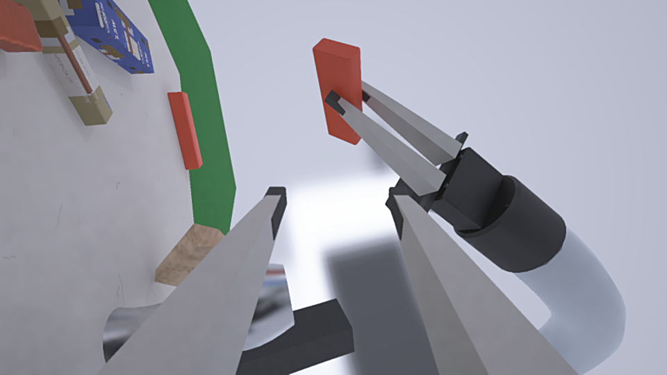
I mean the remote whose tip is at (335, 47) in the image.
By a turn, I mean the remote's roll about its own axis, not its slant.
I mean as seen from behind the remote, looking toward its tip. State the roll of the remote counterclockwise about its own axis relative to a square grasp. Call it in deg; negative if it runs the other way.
0

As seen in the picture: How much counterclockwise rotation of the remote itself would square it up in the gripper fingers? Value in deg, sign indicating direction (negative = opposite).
0
